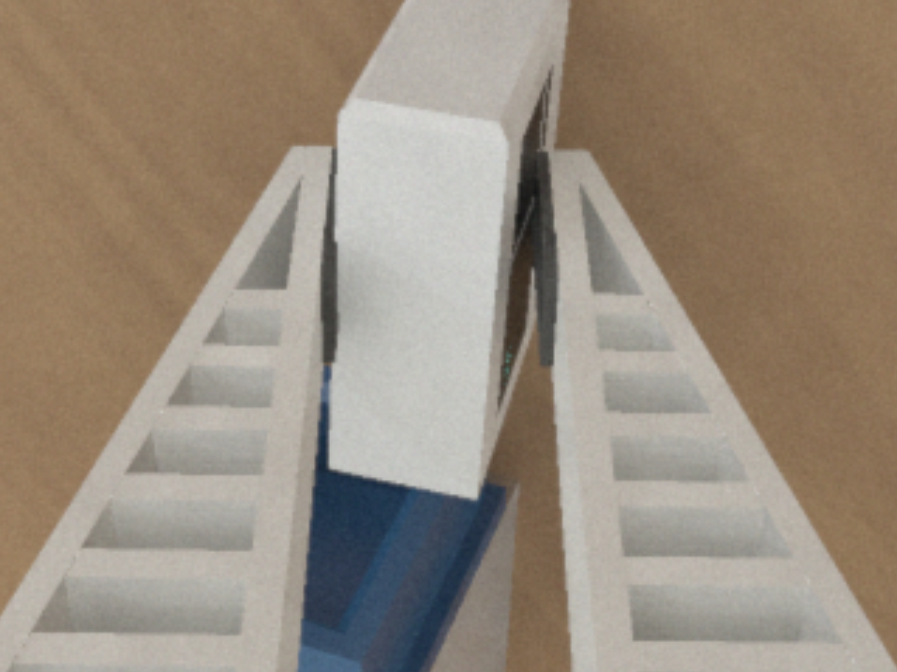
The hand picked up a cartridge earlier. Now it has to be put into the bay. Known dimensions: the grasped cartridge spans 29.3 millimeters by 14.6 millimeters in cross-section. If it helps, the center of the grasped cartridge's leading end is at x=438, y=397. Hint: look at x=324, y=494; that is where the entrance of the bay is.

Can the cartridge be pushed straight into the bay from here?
No. Roll the cartridge 6° clockwise, as seen from its rear end. Shift the cartridge 11.6 mm to the left and 1.5 mm toward the viewer. Then guide it straight in.

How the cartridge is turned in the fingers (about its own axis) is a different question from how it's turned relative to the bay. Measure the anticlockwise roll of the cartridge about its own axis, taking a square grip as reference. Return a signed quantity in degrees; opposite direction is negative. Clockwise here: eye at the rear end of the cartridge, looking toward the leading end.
-13

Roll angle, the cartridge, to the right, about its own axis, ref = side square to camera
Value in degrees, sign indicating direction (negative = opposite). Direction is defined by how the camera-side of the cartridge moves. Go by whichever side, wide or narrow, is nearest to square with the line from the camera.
-11
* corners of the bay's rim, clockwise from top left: x=314, y=389, x=441, y=423, x=336, y=617, x=195, y=574
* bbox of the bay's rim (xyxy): [195, 389, 441, 617]
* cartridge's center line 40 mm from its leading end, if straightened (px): x=451, y=57
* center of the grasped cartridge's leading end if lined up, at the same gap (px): x=324, y=405
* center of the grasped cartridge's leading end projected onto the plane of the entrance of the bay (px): x=434, y=485
